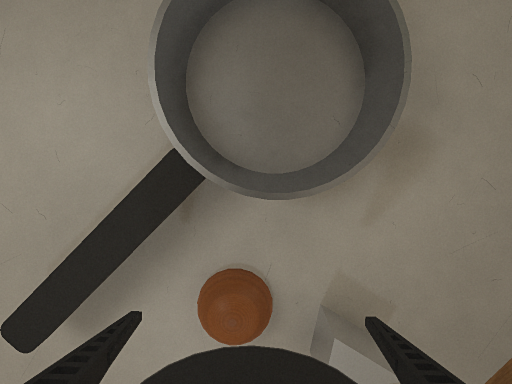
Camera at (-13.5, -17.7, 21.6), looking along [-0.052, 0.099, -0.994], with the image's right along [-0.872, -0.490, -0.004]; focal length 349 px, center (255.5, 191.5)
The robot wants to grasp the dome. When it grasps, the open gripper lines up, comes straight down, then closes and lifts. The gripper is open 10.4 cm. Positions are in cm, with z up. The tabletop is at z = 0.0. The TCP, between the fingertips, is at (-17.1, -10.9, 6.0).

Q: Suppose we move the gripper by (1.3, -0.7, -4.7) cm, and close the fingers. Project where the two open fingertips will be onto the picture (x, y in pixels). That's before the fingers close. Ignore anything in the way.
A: (154, 260) and (328, 264)

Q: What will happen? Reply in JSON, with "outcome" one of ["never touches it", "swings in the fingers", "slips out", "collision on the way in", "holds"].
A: {"outcome": "never touches it"}
